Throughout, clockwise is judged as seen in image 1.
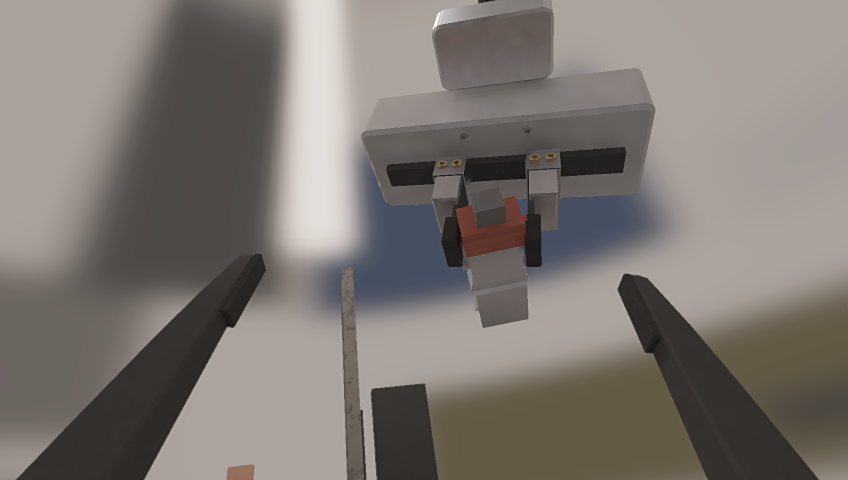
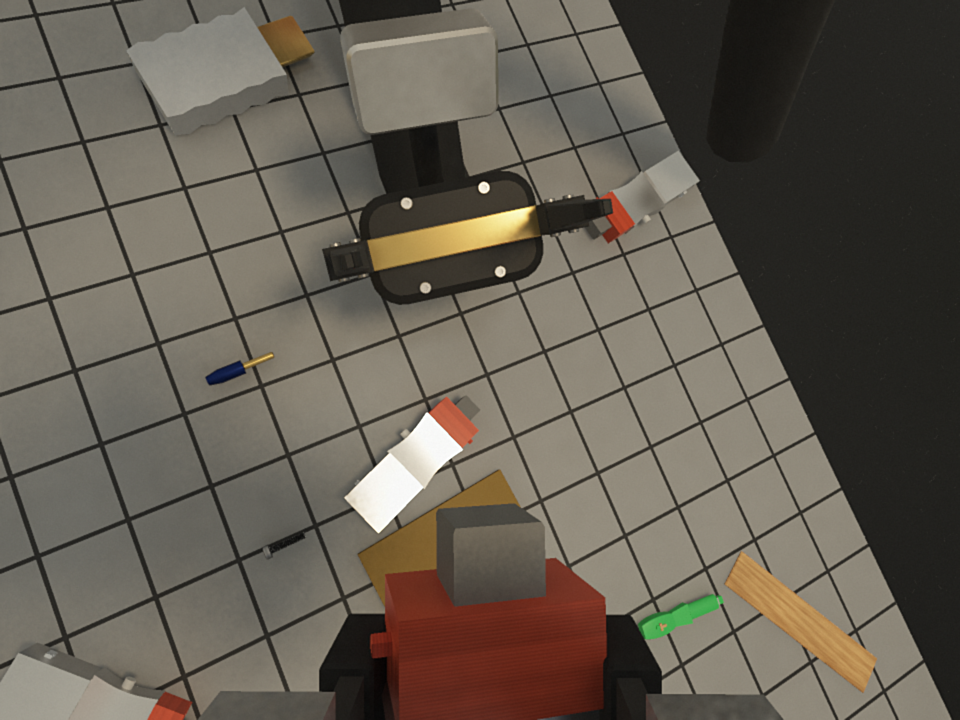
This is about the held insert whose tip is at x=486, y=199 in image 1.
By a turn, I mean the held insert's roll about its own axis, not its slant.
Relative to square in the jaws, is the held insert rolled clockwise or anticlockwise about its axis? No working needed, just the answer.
Anticlockwise

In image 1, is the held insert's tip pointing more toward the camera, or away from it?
Toward
